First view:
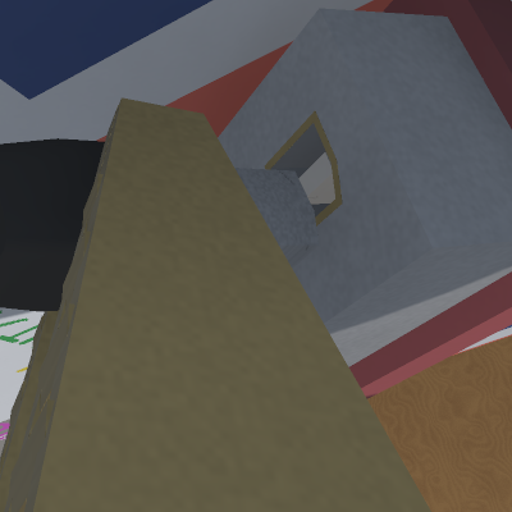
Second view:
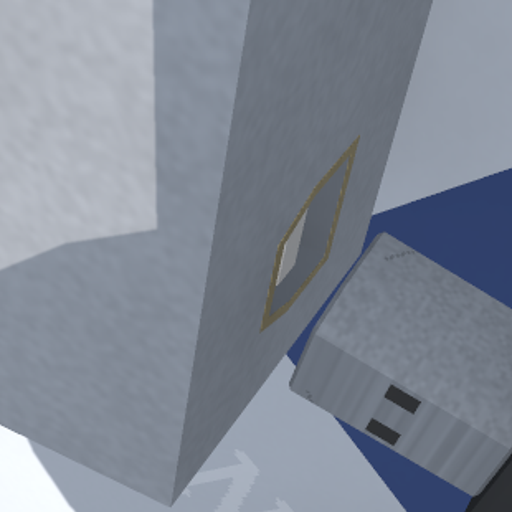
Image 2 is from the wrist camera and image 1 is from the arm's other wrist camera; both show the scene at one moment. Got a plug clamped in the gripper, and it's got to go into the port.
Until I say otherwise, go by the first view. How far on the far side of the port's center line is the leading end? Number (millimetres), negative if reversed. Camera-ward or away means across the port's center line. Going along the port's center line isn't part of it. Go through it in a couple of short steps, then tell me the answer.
The first view: leading end at (287, 227), port at (304, 179)
The second view: leading end at (330, 314), port at (307, 242)
Let g be the gap along the axis, d the offset away from the first view's camera, and s the offset downward in the first view
s ≈ 4.5 mm
In the first view it looks 1.8 mm out along the axis: 0.79 g + 0.61 d - 0.02 s = 1.8
In the second view it looks 3.0 mm across the axis (down is positive): -0.96 d + 0.29 s = 3.0
Solving: g = 3.8 mm, d = -1.8 mm
Answer: -1.8

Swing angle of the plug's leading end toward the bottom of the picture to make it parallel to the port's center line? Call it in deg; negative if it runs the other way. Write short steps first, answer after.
Leading end at (287, 227)
20 mm back along its center line: (100, 226)
If it were straight, that would be at (89, 240)
The difference has a component of 14.3 px toward the top of the picture
At about 12.15 px/mm, that's 14.3 / 12.15 = 1.2 mm
Its tail end leans asin(1.2 / 20) = 3° that way, so its leading end points toward the bottom of the picture
Answer: -3

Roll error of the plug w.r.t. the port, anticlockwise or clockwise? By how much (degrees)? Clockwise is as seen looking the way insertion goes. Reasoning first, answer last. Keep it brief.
Across its leading end, its midline runs from (272, 195) to (302, 261)
Matched to the port, that would run from (274, 193) to (300, 262)
So it's rolled about 5° anticlockwise
Answer: anticlockwise, 5°

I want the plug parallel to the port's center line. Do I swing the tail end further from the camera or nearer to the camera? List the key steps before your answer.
Leading end at (287, 227)
20 mm back along its center line: (100, 226)
If it were straight, that would be at (89, 240)
The difference has a component of 9.8 px nearer to the camera
At about 4.66 px/mm, that's 9.8 / 4.66 = 2.1 mm
Its tail end leans asin(2.1 / 20) = 6° that way, so its leading end points further from the camera
Answer: further

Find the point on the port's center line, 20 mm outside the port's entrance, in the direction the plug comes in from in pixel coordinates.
(118, 186)

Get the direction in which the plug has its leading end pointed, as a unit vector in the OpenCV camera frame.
[0.87, 0.04, 0.49]

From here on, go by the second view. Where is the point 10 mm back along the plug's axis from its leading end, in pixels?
(488, 408)

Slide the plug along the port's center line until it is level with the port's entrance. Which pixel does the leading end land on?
(269, 284)

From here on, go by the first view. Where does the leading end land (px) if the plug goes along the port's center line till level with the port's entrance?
(319, 225)
